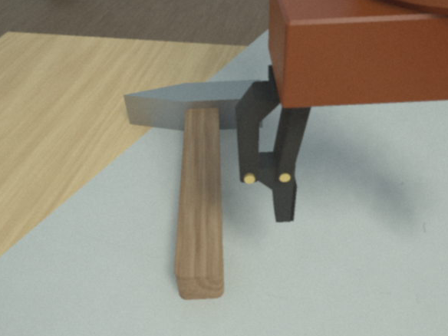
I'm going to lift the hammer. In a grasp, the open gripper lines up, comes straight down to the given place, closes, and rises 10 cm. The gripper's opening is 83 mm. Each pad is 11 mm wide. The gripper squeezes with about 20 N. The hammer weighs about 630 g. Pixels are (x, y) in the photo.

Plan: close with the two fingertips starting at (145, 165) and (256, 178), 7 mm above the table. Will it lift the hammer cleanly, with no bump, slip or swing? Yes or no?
No
